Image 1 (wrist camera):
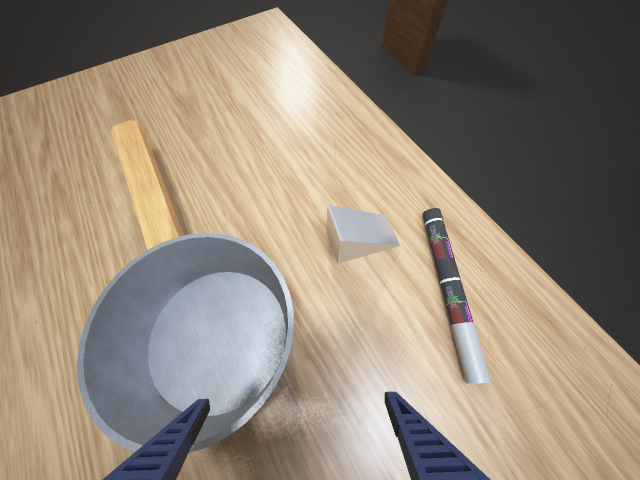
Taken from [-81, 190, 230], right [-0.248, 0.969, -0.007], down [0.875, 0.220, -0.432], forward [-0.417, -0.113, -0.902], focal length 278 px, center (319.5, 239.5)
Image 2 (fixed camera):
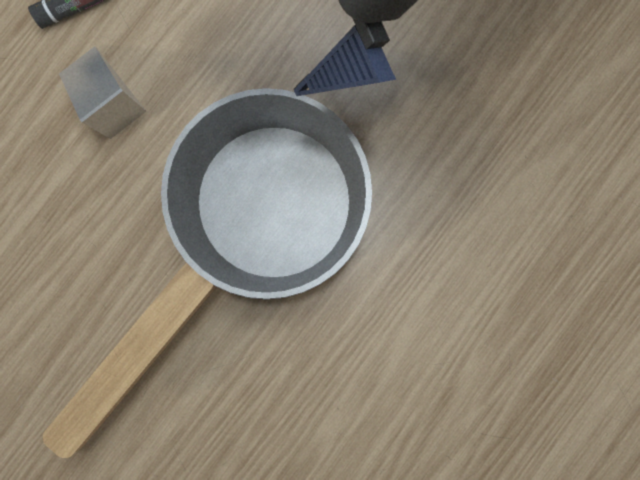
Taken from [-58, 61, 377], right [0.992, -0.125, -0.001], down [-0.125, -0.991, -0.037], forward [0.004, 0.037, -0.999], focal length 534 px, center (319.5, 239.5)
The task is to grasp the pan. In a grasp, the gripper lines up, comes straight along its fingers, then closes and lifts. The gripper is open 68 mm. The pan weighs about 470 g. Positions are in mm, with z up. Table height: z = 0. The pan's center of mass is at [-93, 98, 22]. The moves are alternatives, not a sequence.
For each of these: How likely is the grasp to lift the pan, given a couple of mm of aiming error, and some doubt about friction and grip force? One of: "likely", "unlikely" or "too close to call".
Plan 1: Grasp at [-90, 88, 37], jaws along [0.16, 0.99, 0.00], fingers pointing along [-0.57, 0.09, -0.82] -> unlikely
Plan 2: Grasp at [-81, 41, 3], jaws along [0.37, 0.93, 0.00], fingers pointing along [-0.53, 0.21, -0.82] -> unlikely
